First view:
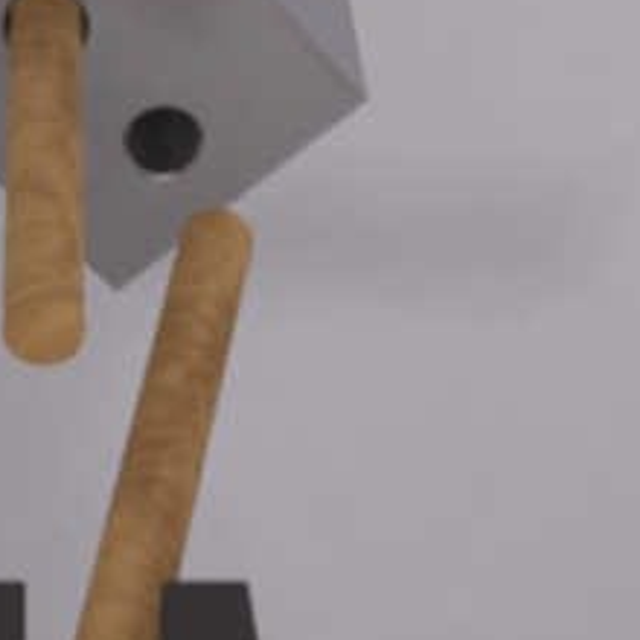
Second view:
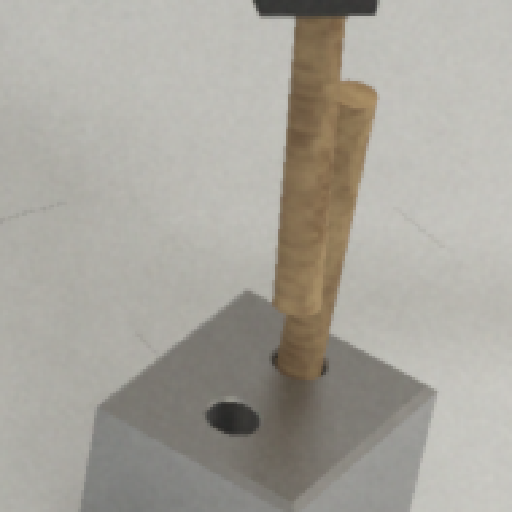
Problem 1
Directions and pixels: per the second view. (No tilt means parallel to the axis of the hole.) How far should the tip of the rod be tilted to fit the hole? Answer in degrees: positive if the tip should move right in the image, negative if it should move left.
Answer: -6°
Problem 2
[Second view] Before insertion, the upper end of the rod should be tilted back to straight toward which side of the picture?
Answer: Right
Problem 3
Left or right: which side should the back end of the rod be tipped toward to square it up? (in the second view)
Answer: Right
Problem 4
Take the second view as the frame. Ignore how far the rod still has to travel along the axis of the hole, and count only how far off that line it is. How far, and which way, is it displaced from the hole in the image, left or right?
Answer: 4.9 mm right
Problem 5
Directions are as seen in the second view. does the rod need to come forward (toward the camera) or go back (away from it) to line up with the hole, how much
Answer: back, 1.8 mm
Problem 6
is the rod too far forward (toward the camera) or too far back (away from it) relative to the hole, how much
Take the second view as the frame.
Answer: too far forward, 1.8 mm
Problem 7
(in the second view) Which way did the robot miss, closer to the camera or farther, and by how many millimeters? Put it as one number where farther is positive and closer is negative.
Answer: -1.8 mm
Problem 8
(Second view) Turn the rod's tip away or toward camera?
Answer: away
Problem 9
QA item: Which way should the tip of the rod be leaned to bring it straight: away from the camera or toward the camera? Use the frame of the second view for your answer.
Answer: The tip should be leaned 10° away from the camera.
